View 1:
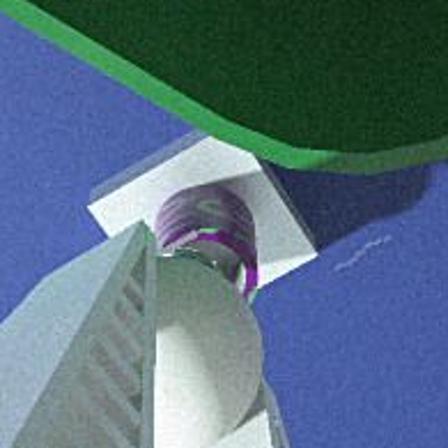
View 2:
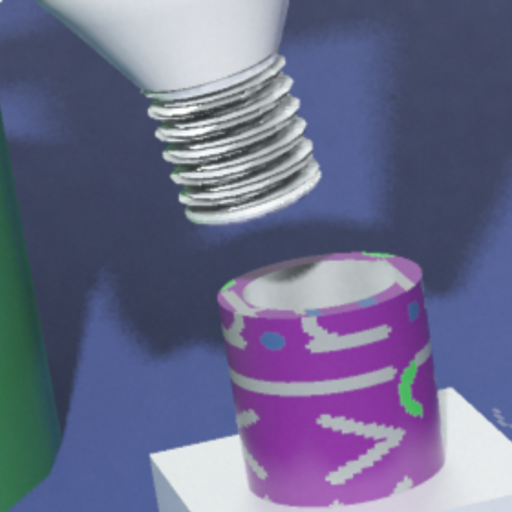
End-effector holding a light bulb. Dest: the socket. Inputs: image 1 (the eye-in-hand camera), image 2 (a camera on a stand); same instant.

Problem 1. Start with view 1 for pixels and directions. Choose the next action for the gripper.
Swing the light bulb's rear end 5° right and 8° farther from the camera, pivoting on its leading end. Move the light bulb 3 mm right and 4 mm farther from the camera. Then slide it straight in.
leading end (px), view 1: [185, 284]
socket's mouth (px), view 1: [204, 278]
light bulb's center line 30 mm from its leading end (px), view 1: [160, 366]
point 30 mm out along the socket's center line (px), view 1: [204, 384]
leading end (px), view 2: [255, 198]
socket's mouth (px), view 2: [320, 284]
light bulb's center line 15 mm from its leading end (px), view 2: [196, 27]
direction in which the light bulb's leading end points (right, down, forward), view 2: [0.24, 0.87, 0.43]
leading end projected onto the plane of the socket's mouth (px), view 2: [270, 296]
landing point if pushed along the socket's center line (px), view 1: [186, 258]
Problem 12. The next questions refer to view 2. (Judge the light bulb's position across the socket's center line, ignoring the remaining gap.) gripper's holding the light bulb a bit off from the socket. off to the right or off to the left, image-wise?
to the left
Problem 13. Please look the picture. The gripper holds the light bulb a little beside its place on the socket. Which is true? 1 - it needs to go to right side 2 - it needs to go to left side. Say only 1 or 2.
1
